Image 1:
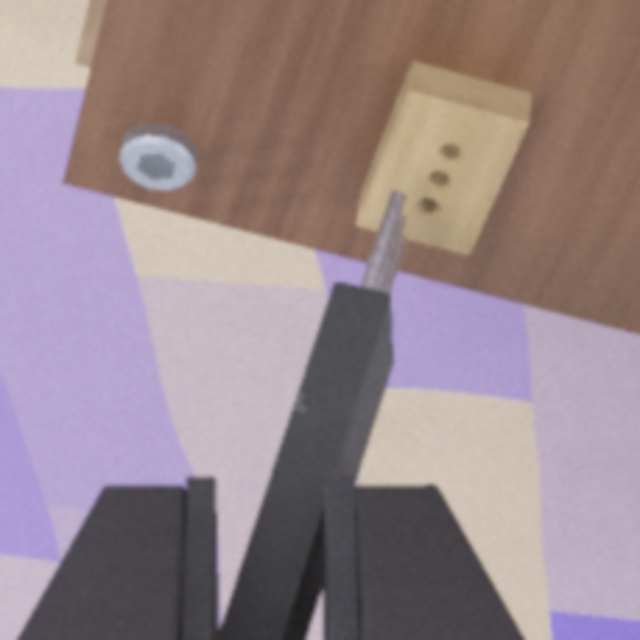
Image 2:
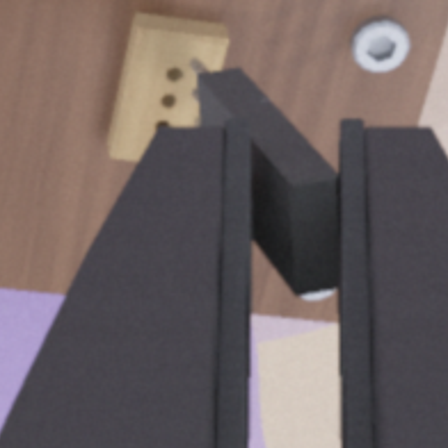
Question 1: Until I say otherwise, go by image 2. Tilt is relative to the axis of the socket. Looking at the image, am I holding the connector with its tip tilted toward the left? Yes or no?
Yes

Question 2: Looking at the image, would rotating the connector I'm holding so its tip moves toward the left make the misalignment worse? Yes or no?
Yes

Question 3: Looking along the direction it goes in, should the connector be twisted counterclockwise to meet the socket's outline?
No.

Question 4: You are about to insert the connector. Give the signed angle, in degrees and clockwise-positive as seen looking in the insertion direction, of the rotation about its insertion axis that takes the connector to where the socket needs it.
+13.9°

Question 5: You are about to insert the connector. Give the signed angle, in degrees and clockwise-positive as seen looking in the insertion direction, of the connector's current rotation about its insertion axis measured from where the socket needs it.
-13.9°

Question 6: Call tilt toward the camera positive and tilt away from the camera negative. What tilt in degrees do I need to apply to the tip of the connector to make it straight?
+11.0°

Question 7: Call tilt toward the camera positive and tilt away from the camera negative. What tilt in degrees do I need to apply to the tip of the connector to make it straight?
+11.0°

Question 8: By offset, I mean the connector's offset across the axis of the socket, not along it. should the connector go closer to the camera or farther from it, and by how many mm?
farther from the camera, 1 mm

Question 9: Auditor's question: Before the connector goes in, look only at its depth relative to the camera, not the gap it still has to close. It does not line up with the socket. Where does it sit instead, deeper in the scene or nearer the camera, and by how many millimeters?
Nearer the camera, 1 mm

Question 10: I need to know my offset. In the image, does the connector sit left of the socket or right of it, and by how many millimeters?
Right of it, 2 mm

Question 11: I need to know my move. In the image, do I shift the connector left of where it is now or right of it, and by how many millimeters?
Left of it, 2 mm
